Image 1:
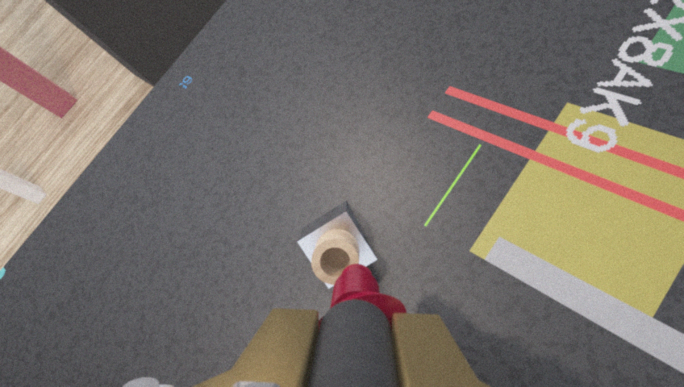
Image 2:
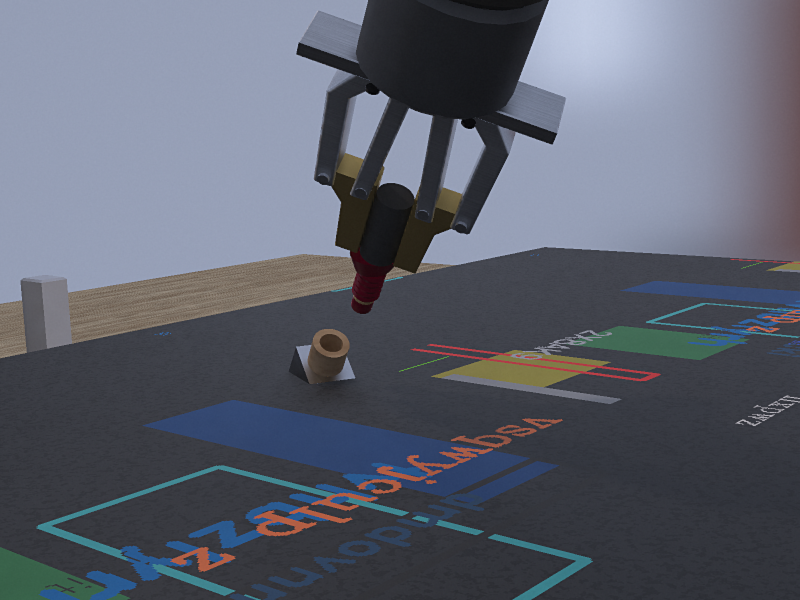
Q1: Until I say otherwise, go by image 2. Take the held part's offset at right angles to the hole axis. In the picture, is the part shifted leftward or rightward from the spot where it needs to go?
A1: It's shifted rightward.
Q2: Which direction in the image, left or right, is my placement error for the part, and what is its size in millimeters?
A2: Right, 7.7 mm
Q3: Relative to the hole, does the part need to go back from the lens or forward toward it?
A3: Forward toward the lens, 3.0 mm.
